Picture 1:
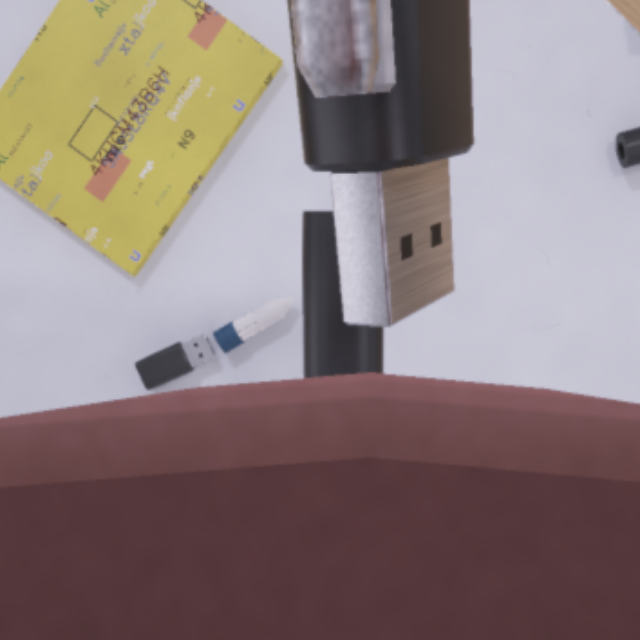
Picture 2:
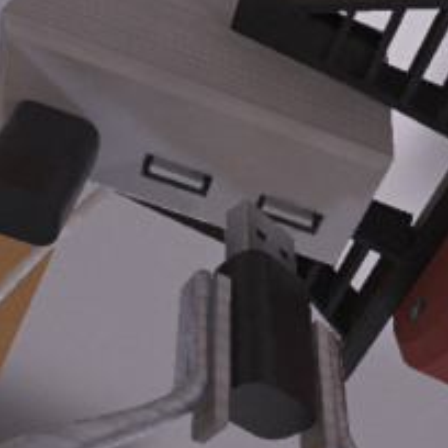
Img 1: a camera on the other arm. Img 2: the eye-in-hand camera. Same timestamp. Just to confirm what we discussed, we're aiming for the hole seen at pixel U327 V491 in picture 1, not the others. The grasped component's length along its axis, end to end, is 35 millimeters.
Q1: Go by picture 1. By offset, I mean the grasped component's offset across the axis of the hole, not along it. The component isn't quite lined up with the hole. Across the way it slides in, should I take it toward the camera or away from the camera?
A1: toward

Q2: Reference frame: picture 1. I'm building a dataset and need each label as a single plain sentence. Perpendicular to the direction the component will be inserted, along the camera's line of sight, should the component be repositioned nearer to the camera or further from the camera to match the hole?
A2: It should be repositioned nearer to the camera.

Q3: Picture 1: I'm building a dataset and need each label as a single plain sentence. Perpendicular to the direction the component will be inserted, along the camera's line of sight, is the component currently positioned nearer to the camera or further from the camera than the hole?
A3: It is positioned further from the camera.

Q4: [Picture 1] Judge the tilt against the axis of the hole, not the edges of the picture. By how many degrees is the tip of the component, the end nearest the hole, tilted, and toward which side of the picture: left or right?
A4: 4.9° to the right

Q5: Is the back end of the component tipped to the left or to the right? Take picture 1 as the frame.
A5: left

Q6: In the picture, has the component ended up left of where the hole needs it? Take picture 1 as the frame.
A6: No

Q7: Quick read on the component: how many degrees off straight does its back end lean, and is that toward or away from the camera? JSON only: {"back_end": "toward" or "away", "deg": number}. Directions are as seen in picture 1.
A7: {"back_end": "toward", "deg": 8.5}

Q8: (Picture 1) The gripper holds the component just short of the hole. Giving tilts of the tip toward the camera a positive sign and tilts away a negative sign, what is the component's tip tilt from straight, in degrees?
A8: -8.5°
